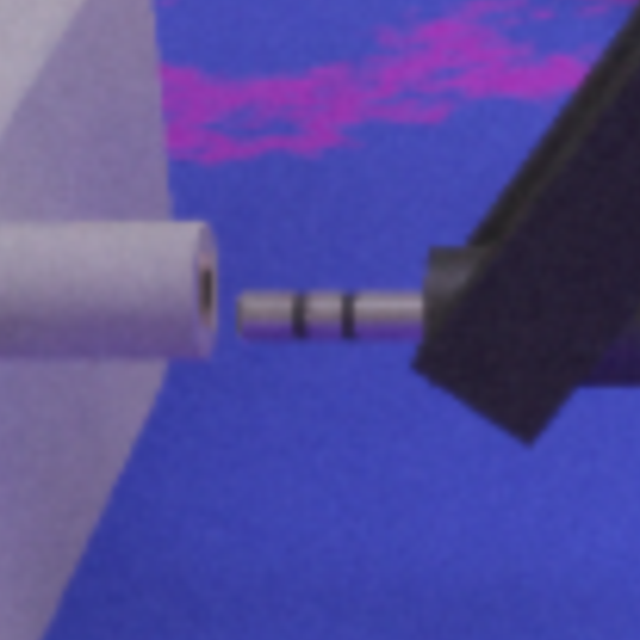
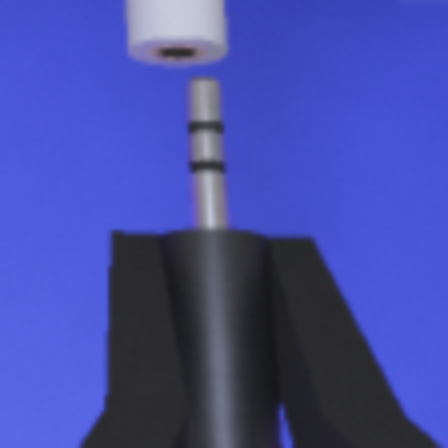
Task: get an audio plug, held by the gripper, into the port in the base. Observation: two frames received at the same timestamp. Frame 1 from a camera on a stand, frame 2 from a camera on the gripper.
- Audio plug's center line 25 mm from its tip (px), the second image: (219, 377)
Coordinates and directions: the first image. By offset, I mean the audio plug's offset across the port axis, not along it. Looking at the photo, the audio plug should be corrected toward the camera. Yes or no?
Yes
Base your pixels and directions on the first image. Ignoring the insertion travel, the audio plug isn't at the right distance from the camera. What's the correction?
Bring it closer to the camera.
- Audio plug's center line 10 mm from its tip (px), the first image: (377, 316)
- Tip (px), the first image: (238, 316)
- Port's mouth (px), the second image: (177, 52)
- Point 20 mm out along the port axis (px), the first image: (487, 289)
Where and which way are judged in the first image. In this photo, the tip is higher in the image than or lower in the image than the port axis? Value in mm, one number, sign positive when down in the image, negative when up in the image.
2
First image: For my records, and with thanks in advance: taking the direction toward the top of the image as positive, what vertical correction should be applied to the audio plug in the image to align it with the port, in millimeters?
+2 mm
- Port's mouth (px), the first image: (205, 290)
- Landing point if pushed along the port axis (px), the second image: (201, 61)
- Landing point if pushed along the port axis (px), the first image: (215, 316)
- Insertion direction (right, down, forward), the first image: [-0.98, 0.02, 0.19]
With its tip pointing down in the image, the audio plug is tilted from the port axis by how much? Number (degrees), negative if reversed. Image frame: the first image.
-0.2
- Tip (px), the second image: (202, 79)
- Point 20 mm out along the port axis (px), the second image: (188, 285)
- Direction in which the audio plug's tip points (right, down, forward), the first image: [-0.98, 0.01, 0.19]
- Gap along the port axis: 2 mm
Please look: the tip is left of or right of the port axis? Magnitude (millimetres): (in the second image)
Right, 2 mm
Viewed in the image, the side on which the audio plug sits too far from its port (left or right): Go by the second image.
Right
